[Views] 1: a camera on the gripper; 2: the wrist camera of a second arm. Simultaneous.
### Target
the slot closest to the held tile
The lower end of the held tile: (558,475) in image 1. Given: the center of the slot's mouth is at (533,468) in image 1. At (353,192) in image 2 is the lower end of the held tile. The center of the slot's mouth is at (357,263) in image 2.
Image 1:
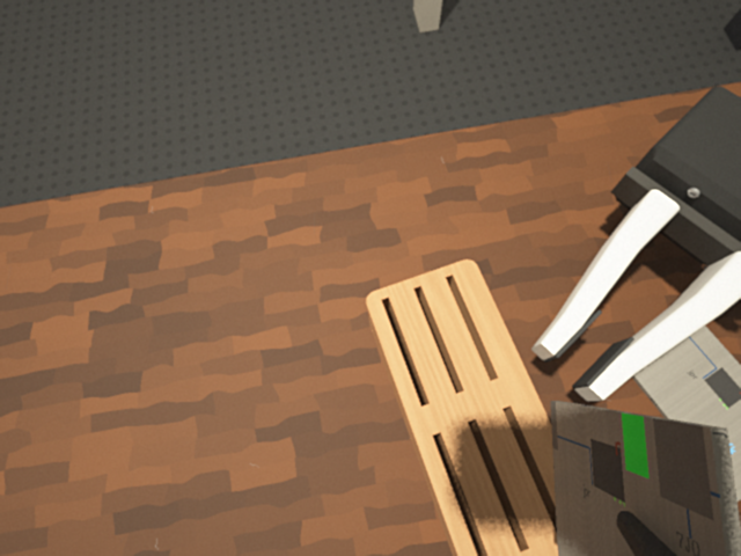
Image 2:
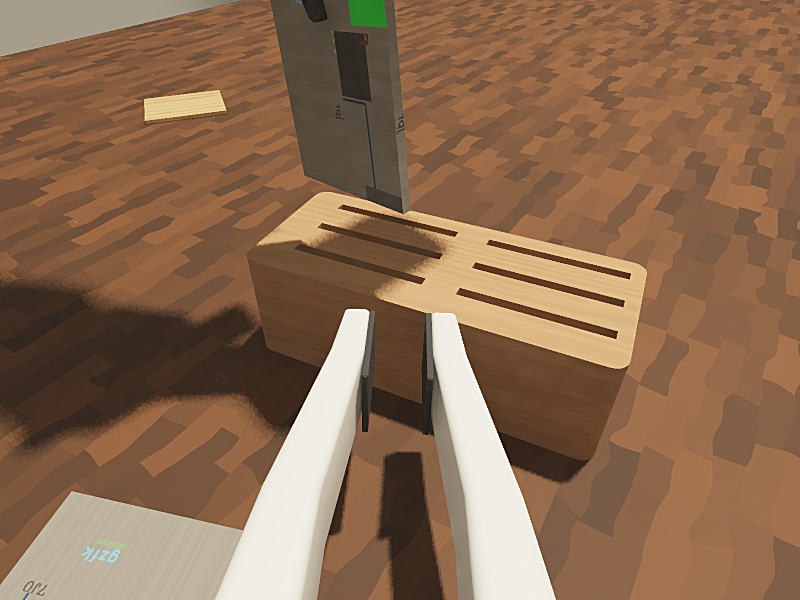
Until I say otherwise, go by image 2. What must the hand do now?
Tilt the held tile's rear end 4° right and 5° toward the camera, pivoting on its leading end. Turn it 22° counterclockwise, as seen from its rear end. Then guide it straight in.

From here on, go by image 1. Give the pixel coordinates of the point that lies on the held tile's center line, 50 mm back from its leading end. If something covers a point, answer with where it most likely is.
(627,516)

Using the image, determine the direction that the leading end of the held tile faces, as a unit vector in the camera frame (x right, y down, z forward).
[0.03, 0.21, 0.98]

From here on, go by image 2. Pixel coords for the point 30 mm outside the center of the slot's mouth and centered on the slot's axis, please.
(353,194)

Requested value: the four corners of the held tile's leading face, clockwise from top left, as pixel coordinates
(304,176), (311,173), (410,211), (403,214)

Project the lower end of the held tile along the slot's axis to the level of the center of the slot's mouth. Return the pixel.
(357,263)

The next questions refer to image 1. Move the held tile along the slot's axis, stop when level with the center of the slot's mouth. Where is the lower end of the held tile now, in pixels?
(532,468)
